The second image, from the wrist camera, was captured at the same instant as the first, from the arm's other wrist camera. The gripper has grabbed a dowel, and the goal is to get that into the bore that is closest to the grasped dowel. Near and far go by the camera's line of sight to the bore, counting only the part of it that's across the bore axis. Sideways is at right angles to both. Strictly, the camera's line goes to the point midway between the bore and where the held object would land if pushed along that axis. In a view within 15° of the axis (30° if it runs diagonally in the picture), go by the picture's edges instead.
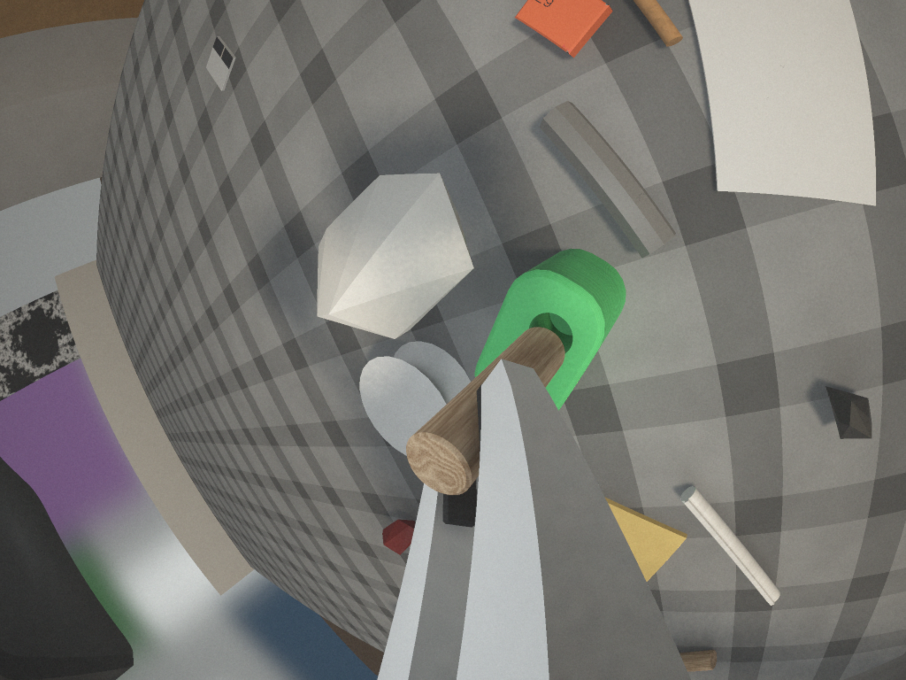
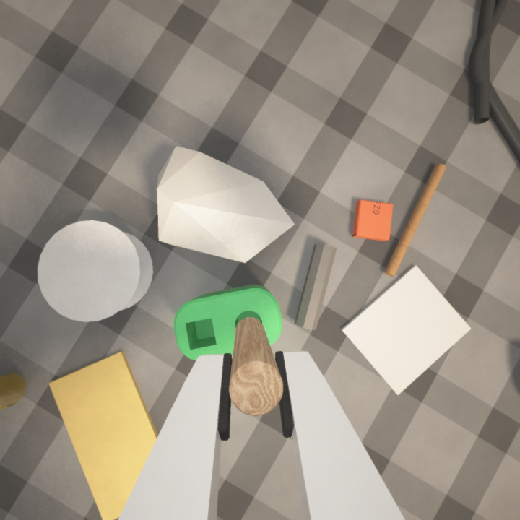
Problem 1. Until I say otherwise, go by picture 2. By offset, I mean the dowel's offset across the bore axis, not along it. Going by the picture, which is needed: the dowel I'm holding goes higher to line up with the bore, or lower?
higher

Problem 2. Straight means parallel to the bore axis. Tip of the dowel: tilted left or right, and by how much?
Left by 2°

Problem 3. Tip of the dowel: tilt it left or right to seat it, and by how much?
Right by 2°

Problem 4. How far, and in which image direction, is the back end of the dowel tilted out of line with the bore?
2° to the right
